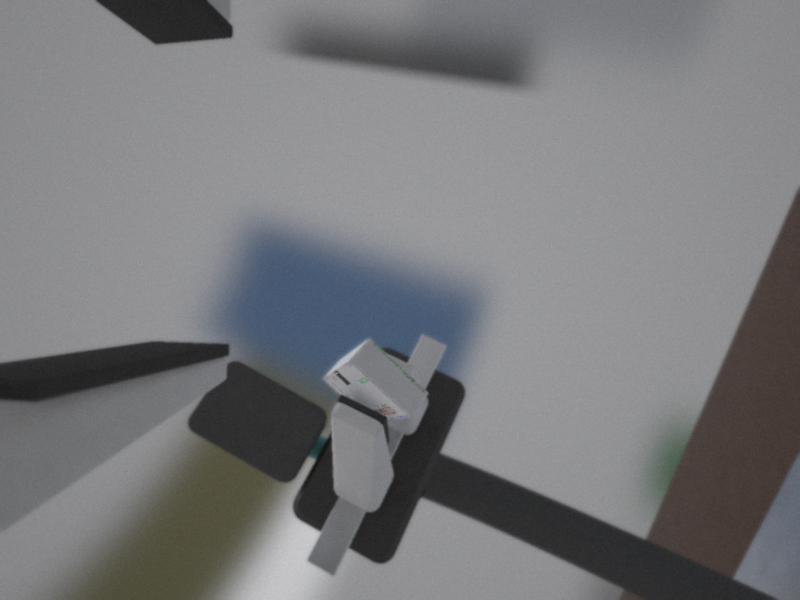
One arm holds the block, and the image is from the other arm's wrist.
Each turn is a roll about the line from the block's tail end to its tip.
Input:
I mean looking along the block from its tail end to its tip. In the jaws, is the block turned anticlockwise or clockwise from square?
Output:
Anticlockwise
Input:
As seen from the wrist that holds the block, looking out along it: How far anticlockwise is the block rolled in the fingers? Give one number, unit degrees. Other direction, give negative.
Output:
12
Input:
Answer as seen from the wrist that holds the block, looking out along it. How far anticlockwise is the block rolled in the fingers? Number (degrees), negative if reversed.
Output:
12
